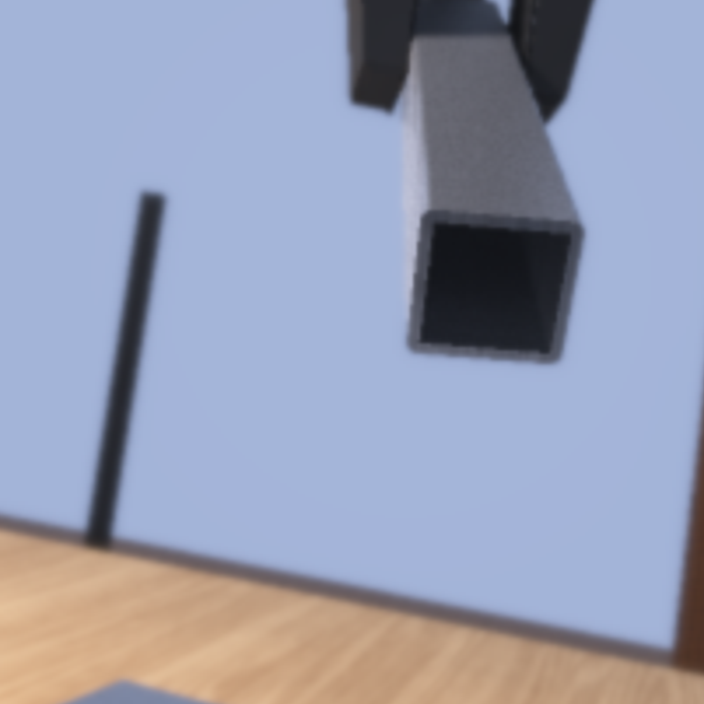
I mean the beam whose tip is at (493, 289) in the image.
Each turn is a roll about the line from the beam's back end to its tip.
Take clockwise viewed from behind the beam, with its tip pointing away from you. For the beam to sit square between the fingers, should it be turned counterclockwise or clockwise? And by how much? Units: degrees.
counterclockwise, 6.3°
